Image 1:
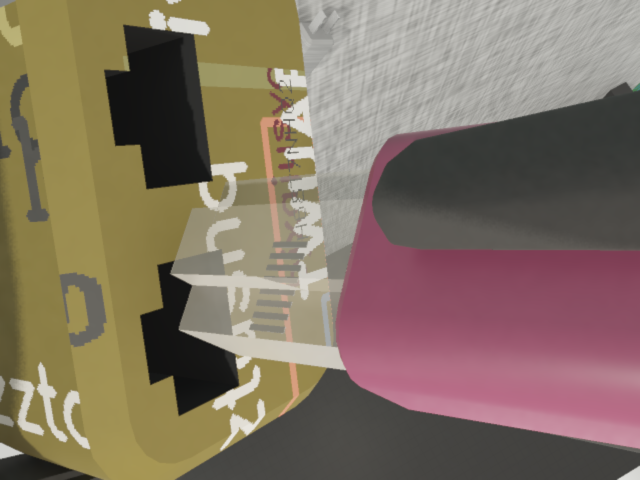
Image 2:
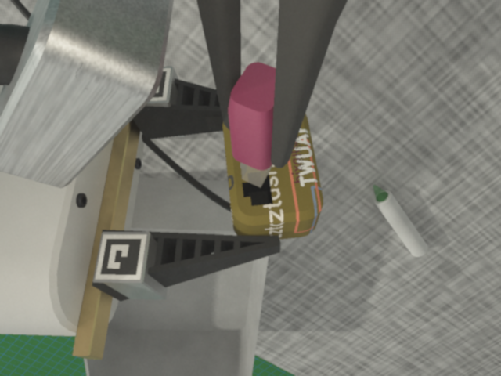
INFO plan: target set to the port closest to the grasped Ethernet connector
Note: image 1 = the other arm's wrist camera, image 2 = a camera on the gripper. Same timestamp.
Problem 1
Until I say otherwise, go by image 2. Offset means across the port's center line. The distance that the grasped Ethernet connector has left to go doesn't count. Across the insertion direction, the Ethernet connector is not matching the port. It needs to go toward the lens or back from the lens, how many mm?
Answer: Toward the lens, 4.9 mm.
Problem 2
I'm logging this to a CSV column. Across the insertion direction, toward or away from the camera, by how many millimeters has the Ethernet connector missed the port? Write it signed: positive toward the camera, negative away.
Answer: -4.9
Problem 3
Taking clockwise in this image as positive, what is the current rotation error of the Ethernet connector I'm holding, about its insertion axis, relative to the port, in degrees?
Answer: +33°
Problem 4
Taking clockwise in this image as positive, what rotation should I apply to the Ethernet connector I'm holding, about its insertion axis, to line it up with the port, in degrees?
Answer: -33°
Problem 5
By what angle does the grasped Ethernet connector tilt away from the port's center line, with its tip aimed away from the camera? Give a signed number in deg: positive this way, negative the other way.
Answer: 1
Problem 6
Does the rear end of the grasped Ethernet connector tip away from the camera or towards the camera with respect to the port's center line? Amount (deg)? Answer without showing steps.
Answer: Towards, 1 deg
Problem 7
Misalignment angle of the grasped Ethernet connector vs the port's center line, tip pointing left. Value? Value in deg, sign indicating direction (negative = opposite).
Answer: -1
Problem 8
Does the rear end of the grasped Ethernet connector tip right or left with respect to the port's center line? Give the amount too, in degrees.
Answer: Left, 1 deg
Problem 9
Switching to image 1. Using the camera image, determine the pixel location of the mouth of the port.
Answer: (201, 329)
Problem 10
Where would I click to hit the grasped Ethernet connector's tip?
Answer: (230, 269)
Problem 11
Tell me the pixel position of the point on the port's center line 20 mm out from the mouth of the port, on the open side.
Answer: (425, 349)
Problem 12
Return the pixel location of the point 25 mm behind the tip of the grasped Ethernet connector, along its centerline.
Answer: (568, 278)
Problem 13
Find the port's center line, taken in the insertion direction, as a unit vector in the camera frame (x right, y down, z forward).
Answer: [-0.81, 0.02, 0.59]
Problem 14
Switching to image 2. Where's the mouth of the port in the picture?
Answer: (260, 188)
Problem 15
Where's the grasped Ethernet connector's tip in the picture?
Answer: (259, 169)
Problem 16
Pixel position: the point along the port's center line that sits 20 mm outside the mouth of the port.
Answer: (261, 157)
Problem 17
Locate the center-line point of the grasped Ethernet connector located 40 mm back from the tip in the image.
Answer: (259, 94)
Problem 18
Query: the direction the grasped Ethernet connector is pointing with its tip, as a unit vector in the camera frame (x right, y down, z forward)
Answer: [0.02, 0.43, 0.90]
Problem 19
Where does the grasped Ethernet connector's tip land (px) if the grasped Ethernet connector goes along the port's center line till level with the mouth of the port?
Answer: (259, 174)
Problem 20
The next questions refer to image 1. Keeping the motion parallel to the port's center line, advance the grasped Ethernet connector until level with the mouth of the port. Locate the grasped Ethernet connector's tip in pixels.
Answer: (195, 269)
